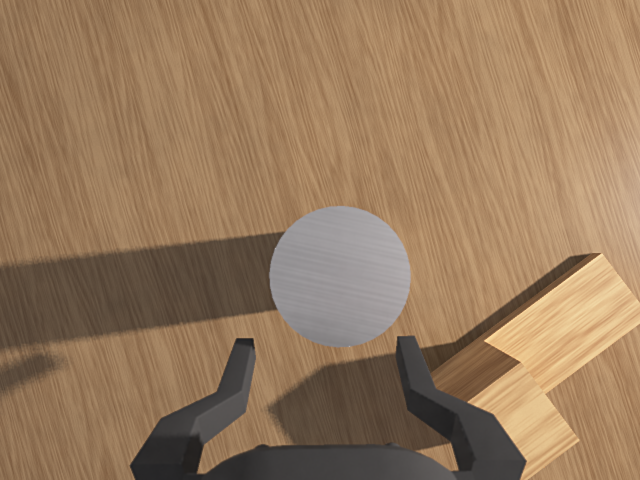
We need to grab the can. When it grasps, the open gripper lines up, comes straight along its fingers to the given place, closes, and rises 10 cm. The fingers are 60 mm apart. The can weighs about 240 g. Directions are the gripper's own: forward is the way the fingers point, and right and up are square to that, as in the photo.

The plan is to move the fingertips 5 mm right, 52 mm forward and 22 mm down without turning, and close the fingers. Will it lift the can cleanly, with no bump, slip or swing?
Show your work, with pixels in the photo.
Open fingertips: (281, 312) and (387, 310)
Their height above the table: 57 mm
Way in: clear.
The fingers overlap it by 13 mm from their tips.
They meet a corner or a slope.
That's too steep for friction to hold.
Answer: No.

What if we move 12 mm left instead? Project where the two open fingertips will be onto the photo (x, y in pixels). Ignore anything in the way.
(225, 348) and (366, 346)

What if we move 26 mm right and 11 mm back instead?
(316, 367) and (466, 364)

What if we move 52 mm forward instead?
(268, 279) and (380, 277)

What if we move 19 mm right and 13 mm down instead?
(299, 370) and (436, 368)
